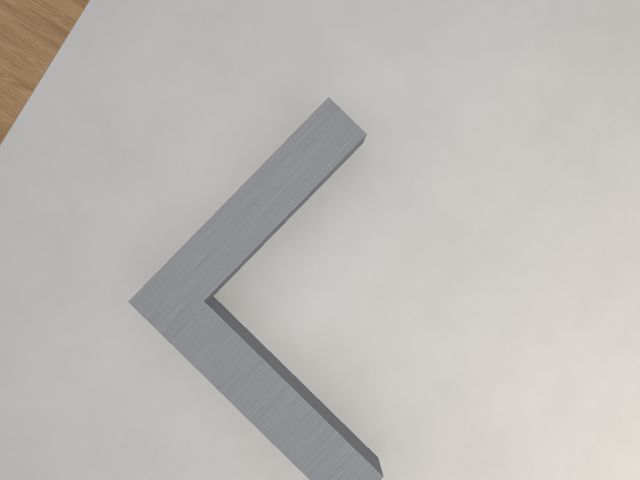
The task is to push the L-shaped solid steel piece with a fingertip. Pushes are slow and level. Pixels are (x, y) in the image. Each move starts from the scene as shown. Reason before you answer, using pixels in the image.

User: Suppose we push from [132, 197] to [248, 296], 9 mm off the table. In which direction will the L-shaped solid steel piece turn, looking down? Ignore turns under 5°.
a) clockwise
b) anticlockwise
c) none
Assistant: Center of mass: [262, 303]
Looking along the push, its line passes 3 mm right of the center of mass.
That leaves almost no lever to turn it.
Answer: c

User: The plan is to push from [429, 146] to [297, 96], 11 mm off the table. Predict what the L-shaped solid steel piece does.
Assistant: Center of mass: [262, 303]
Looking along the push, its line passes 114 mm right of the center of mass.
Pushing on the right turns it counterclockwise.
Answer: It slides, and turns counterclockwise by about 20° (seen from above).

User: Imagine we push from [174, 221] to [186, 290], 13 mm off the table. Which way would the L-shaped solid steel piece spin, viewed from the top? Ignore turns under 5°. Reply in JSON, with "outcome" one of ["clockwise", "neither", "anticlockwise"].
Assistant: Center of mass: [262, 303]
Looking along the push, its line passes 40 mm right of the center of mass.
Pushing on the right turns it counterclockwise.
Answer: {"outcome": "anticlockwise"}

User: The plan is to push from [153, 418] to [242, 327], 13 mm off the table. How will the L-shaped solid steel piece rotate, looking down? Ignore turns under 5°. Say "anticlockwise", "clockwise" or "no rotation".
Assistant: Center of mass: [262, 303]
Looking along the push, its line passes 1 mm right of the center of mass.
That leaves almost no lever to turn it.
Answer: no rotation

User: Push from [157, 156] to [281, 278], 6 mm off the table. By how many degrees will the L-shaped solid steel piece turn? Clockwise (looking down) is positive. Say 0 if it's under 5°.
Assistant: Center of mass: [262, 303]
Looking along the push, its line passes 17 mm left of the center of mass.
Pushing on the left turns it clockwise.
Answer: 10
